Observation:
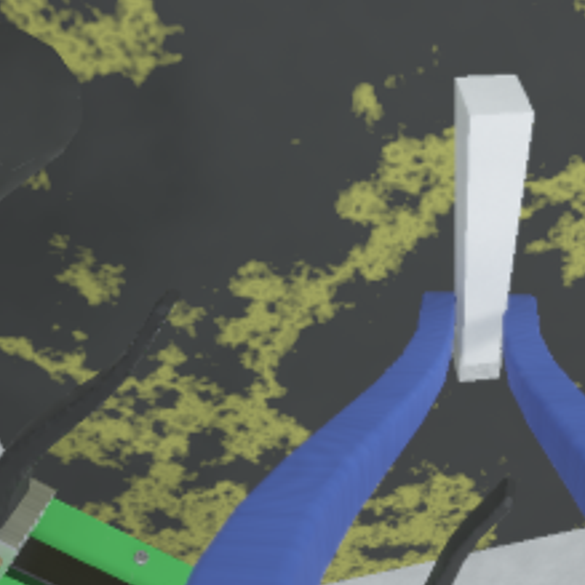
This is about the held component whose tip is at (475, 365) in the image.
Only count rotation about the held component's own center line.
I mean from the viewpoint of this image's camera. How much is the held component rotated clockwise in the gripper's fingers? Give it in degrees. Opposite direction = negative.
-12
